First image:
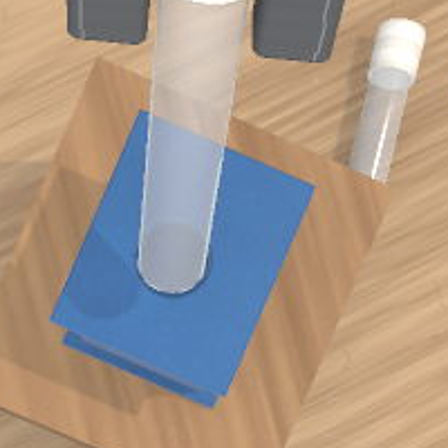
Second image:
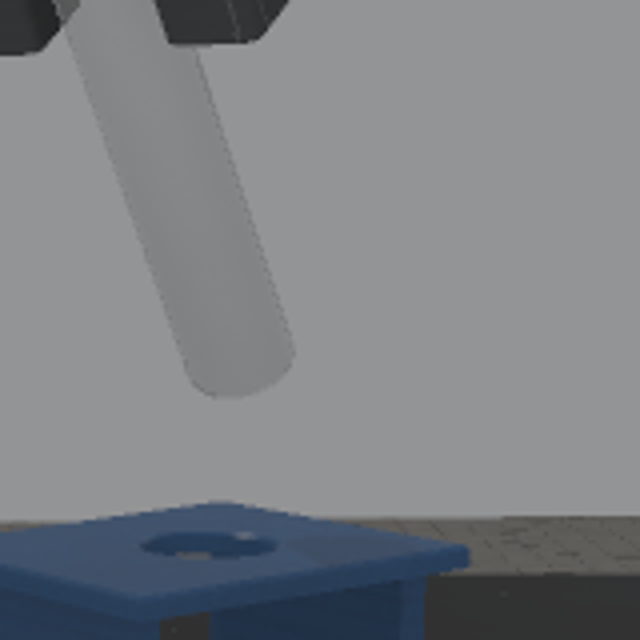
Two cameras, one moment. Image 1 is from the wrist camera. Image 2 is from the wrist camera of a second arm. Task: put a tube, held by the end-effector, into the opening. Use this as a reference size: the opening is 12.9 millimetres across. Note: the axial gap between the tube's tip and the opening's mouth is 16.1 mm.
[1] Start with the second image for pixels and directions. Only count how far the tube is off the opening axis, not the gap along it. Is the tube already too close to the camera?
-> No
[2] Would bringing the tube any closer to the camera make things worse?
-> No
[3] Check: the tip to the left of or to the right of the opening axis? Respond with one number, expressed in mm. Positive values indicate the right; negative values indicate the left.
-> 3
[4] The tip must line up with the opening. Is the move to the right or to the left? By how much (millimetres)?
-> left, 3 mm
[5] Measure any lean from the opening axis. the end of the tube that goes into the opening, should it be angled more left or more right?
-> left
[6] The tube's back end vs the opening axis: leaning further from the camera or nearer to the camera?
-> nearer
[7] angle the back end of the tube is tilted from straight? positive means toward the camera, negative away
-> +28°
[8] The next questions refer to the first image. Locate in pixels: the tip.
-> [170, 270]
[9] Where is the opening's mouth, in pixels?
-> [172, 258]
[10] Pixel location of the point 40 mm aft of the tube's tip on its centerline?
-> [200, 19]
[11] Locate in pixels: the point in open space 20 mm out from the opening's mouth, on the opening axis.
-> [178, 225]
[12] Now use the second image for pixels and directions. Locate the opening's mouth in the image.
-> [207, 544]
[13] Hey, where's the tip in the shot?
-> [243, 369]
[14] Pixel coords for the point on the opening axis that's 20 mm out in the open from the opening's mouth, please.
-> [208, 334]
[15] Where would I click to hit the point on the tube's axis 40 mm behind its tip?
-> [120, 11]
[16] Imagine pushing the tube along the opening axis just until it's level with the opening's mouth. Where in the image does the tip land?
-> [242, 535]
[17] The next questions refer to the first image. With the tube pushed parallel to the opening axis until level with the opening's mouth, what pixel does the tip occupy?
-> [167, 292]
